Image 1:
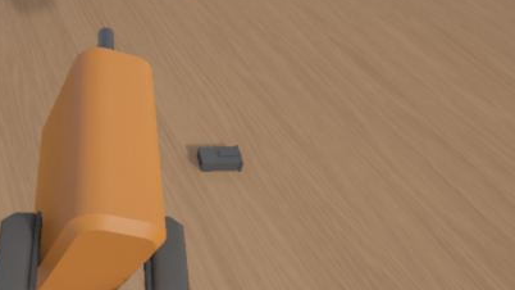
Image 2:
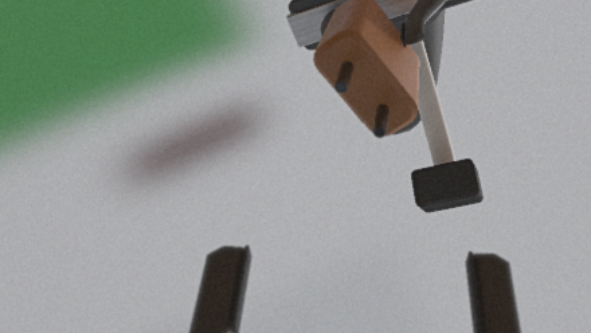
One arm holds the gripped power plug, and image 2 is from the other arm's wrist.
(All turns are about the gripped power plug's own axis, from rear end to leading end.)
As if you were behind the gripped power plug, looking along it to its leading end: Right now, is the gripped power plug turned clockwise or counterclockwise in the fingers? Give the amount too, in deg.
clockwise, 19 deg
